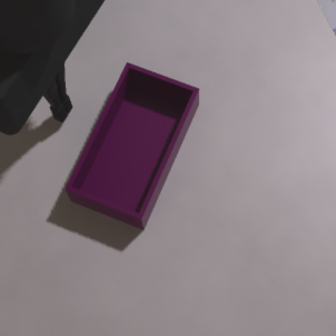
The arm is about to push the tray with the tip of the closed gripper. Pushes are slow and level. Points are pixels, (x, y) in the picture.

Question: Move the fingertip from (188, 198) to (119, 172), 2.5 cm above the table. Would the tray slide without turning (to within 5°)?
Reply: No
